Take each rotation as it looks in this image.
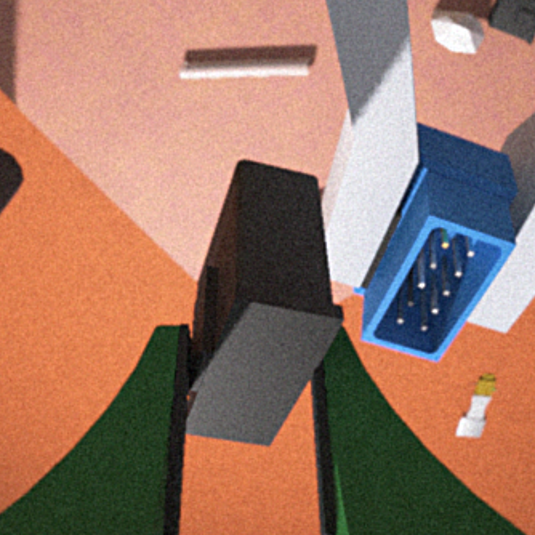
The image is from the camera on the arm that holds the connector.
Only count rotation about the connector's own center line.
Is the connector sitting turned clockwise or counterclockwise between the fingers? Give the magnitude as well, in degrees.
16° clockwise
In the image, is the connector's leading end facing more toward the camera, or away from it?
Away
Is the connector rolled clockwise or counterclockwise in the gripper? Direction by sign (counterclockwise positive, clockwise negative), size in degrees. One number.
-16
